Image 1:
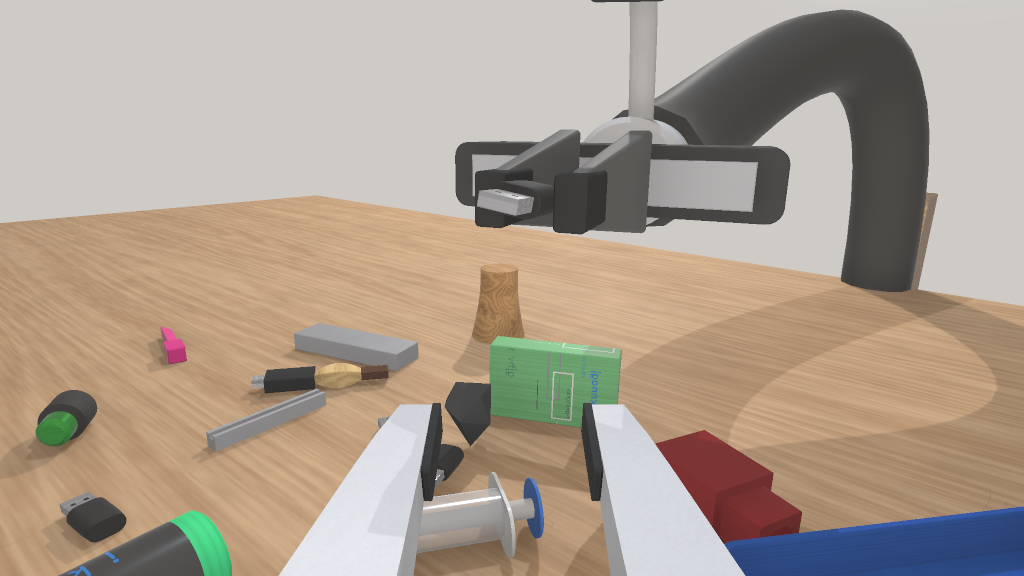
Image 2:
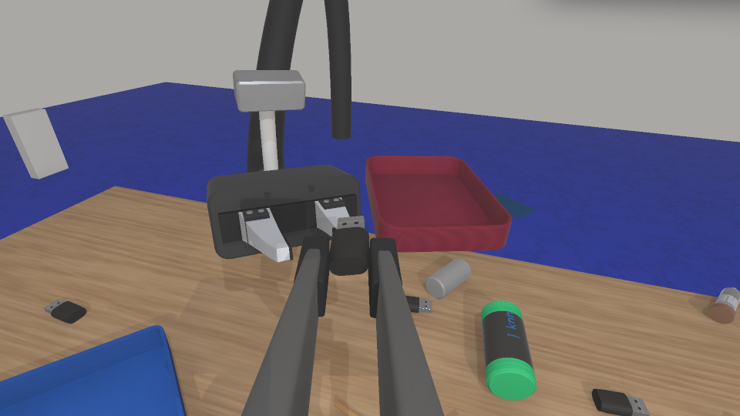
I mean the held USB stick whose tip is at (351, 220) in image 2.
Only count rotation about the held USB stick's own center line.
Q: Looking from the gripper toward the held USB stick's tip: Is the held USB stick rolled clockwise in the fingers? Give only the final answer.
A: No
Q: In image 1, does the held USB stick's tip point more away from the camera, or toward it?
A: Toward
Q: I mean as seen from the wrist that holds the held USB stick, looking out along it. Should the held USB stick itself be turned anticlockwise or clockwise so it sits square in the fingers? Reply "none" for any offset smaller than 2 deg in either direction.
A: Clockwise
